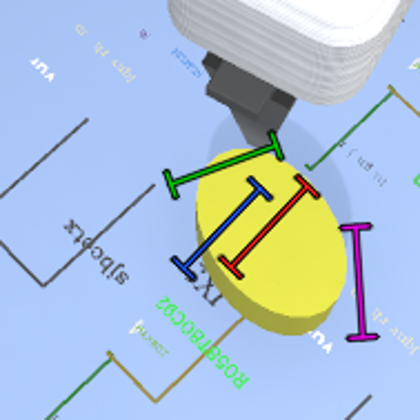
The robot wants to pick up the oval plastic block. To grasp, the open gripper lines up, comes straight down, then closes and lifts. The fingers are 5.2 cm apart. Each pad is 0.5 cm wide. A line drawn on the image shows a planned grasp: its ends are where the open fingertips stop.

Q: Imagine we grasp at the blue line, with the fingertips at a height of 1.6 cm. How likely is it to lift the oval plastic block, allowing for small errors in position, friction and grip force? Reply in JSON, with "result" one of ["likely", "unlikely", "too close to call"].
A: {"result": "unlikely"}
